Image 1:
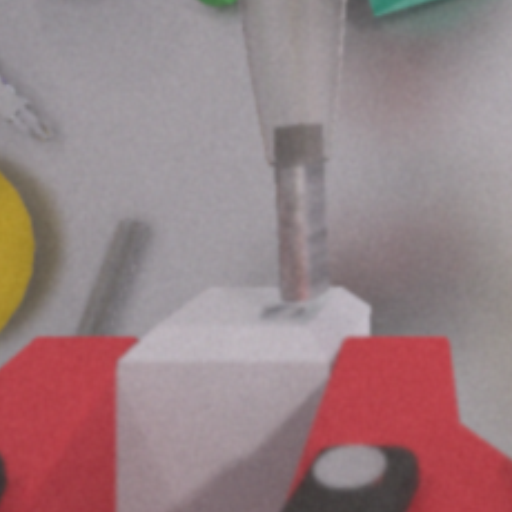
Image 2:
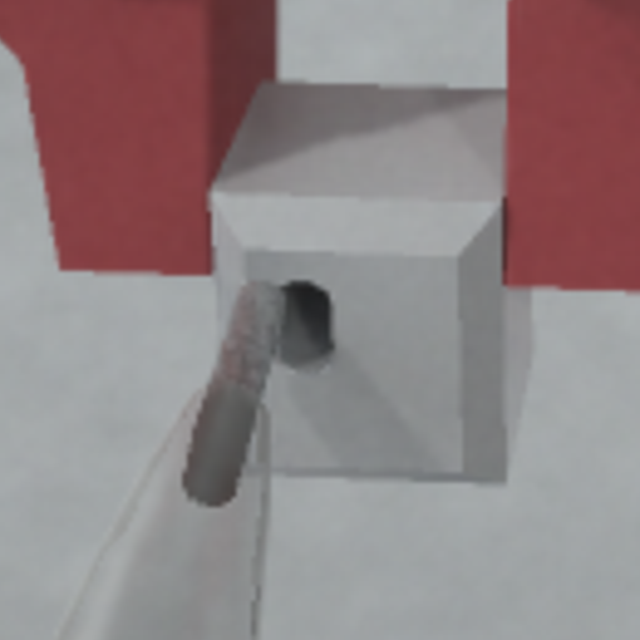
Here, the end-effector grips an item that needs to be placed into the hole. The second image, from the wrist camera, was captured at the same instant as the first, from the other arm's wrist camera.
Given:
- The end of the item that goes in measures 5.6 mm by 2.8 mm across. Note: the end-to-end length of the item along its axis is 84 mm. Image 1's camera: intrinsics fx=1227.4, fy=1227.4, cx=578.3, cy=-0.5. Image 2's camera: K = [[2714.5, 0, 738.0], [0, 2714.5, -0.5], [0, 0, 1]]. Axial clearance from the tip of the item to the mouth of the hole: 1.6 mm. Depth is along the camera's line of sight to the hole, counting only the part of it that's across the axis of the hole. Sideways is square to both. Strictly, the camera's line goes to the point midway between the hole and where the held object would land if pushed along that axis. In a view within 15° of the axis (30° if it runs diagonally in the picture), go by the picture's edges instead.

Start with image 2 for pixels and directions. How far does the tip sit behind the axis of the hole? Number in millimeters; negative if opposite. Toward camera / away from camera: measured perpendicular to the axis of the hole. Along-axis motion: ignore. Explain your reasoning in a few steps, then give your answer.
Image 2: tip at (257, 320), hole at (303, 329)
Image 1: tip at (305, 295), hole at (282, 310)
Let g be the gap along the axis, d the offset away from image 2's camera, and s the offset to the right in image 2
s ≈ -2.6 mm
In image 2 it looks 0.3 mm out along the axis: 0.54 g + 0.84 d + 0.01 s = 0.3
In image 1 it looks 1.2 mm out along the axis: 0.97 g + 0.19 d + 0.12 s = 1.2
Solving: g = 1.7 mm, d = -0.7 mm
Answer: -0.7

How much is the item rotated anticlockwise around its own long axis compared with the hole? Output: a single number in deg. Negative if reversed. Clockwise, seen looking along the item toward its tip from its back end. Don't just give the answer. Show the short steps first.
Across its tip, its midline runs from (232, 314) to (281, 325)
Matched to the hole, that would run from (231, 320) to (282, 320)
So it's rolled about 14° clockwise
Answer: -14

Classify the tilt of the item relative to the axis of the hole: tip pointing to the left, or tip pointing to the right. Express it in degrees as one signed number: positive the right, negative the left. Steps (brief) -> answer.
Tip at (257, 320)
20 mm back along its center line: (194, 528)
If it were straight, that would be at (176, 527)
The difference has a component of 17.8 px to the right
At about 20.27 px/mm, that's 17.8 / 20.27 = 0.9 mm
Its back end leans asin(0.9 / 20) = 3° that way, so its tip points to the left
Answer: -3

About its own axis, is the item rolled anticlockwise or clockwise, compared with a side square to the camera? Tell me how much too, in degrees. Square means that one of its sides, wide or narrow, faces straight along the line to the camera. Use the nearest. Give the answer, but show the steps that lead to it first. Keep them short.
Across its tip, its midline runs from (232, 314) to (281, 325)
Square to the camera, that would run from (232, 313) to (281, 327)
So it's rolled about 3° anticlockwise
Answer: 3° anticlockwise

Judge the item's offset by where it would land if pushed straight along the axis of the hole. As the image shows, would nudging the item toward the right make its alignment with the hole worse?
No
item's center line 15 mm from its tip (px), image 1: (297, 116)
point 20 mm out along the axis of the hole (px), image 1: (283, 75)
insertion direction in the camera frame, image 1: [0.00, 1.00, -0.02]
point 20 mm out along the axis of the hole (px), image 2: (230, 535)
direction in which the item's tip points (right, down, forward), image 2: [-0.01, -0.41, 0.91]
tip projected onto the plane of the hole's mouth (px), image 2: (262, 305)
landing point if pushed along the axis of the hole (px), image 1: (305, 315)

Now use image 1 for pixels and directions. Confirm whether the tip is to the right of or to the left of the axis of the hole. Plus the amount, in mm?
1.9 mm right

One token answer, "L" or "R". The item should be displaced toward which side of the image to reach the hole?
L
